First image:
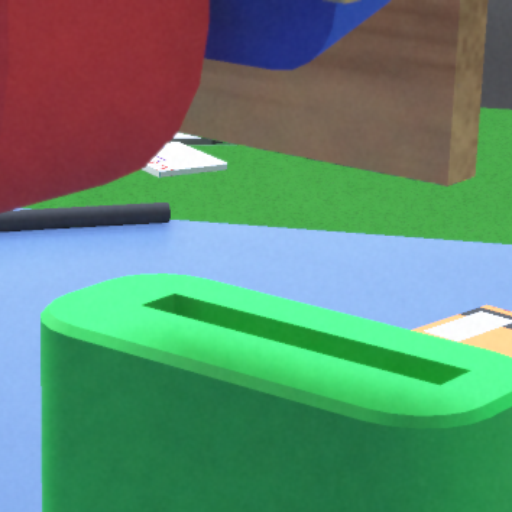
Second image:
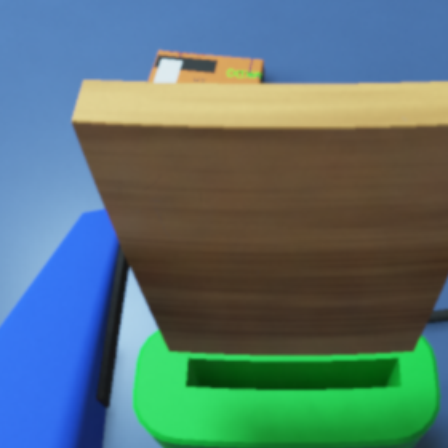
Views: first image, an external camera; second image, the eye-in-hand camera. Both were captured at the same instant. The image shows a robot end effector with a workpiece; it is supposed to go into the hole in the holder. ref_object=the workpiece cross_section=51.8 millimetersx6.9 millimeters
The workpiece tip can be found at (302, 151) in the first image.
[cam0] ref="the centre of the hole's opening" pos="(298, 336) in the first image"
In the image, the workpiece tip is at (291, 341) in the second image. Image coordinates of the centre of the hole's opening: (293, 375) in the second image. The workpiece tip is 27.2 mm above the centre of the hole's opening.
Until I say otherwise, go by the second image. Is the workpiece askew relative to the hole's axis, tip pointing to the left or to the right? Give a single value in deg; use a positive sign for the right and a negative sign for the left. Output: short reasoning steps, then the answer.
Tip at (291, 341)
50 mm back along its center line: (291, 234)
If it were straight, that would be at (291, 234)
The difference has a component of 0.3 px to the left
At about 6.56 px/mm, that's 0.3 / 6.56 = 0.0 mm
Its top leans asin(0.0 / 50) = 0° that way
So: 0

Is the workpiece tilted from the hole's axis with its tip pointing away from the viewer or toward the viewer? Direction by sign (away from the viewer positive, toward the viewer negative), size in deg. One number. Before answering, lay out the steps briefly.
If it were straight, the workpiece would be seen about 20° from end-on
It's seen about 20° from end-on
Its top leans 20 - 20 = 0°
So: 0
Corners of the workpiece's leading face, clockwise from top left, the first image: (144, 126), (174, 119), (475, 177), (447, 187)
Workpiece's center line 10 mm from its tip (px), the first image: (305, 79)
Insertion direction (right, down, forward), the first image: [-0.02, 0.93, 0.36]
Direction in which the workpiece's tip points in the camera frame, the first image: [-0.02, 0.93, 0.36]
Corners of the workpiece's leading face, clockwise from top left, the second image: (172, 323), (410, 323), (413, 352), (169, 352)
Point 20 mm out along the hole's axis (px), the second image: (293, 351)
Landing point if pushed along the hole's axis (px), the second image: (291, 376)
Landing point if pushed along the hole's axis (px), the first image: (294, 336)
